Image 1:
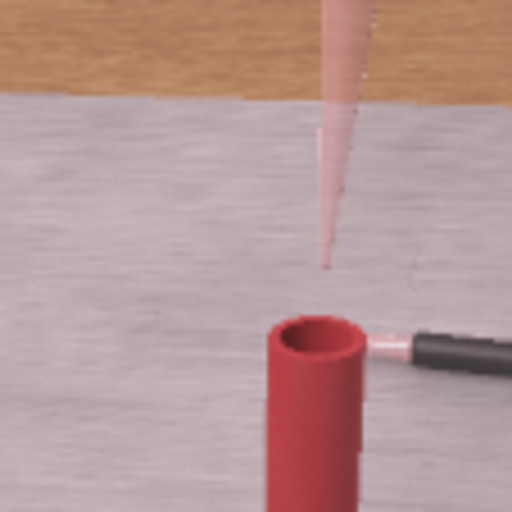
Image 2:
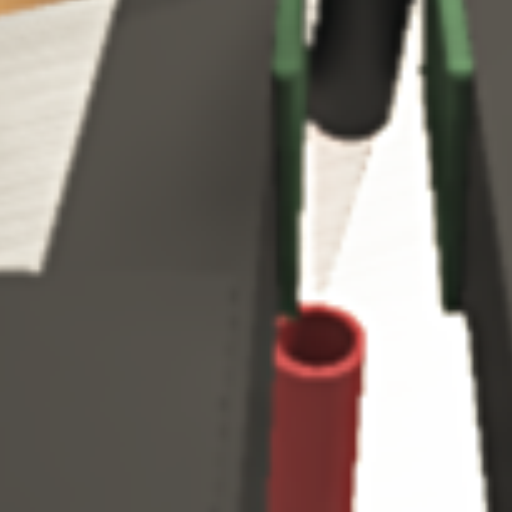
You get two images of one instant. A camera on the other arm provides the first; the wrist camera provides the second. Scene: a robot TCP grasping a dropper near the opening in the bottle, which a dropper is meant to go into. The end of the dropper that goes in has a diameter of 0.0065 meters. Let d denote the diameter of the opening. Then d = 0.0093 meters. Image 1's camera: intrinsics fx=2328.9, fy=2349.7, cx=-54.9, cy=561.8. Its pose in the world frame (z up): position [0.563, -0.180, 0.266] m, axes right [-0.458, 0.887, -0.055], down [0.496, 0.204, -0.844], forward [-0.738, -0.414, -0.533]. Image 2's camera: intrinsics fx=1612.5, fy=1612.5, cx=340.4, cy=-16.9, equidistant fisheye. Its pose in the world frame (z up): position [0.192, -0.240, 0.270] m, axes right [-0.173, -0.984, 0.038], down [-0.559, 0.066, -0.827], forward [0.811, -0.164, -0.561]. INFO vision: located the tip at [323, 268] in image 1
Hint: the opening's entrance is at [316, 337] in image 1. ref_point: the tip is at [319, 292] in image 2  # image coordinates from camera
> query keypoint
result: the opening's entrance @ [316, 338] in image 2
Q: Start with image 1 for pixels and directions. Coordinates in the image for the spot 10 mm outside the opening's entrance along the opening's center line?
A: [319, 262]

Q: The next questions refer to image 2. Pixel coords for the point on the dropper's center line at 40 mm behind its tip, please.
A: [355, 63]

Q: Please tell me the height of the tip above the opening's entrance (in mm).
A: 8.7 mm

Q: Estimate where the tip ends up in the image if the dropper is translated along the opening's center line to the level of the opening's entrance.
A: [317, 346]

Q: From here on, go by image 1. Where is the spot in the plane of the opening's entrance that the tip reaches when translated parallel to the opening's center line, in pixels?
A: [321, 333]

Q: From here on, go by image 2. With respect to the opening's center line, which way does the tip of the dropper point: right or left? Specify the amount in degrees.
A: Left, 3°

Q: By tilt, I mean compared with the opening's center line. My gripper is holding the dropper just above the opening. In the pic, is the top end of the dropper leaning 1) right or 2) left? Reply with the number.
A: 1

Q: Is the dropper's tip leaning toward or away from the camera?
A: It's leaning away from the camera.

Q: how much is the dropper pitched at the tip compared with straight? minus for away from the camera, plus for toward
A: -13°

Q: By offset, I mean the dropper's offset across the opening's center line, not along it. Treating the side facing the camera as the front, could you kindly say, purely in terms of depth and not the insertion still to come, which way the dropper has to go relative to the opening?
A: Toward the back

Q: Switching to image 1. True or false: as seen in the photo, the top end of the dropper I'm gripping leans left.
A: False

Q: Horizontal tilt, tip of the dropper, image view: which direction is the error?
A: Left

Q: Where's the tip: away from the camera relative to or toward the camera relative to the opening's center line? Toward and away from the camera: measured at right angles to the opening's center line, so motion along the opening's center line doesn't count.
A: Away

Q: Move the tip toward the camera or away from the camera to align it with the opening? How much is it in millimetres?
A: Toward, 1.1 mm
